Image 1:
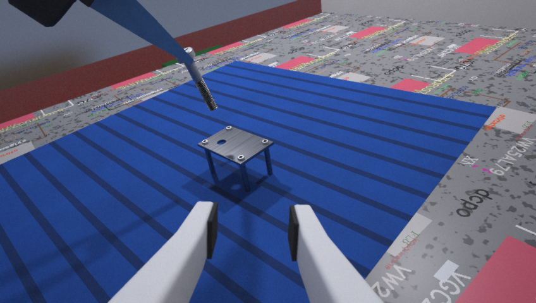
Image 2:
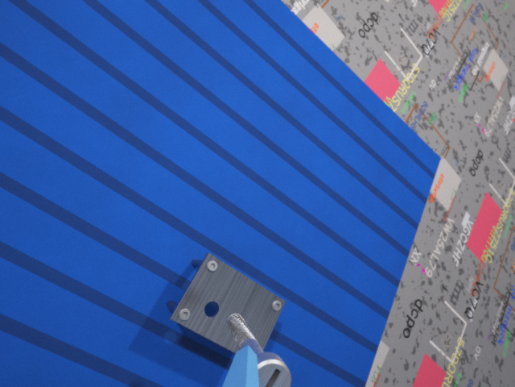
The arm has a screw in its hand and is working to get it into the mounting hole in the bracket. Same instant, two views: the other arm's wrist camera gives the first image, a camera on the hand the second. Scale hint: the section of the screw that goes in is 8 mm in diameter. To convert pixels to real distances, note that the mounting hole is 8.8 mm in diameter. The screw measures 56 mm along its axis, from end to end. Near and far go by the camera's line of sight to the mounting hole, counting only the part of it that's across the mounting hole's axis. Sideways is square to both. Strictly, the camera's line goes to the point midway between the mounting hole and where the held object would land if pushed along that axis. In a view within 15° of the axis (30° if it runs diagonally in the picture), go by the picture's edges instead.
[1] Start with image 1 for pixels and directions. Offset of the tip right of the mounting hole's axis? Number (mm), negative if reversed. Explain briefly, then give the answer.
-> Tip at [213, 108], mounting hole at [221, 142]
Gap along the axis ≈ 34.7 mm
Pushed straight in, it lands at [221, 141]
Its miss has a component of 0.1 px left
Scale that way ≈ 1.08 px/mm
Offset = 0.1 / 1.08 = 0.1 mm
So: -0.1

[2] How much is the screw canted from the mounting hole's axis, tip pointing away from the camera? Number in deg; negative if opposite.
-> 3
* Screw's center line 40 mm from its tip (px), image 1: [192, 68]
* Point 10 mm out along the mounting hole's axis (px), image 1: [219, 132]
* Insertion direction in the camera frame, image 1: [0.13, 0.84, 0.53]
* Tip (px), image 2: [234, 321]
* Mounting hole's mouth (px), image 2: [211, 309]
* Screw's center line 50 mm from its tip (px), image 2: [264, 375]
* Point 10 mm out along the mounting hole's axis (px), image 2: [217, 312]
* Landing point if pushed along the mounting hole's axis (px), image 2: [211, 308]
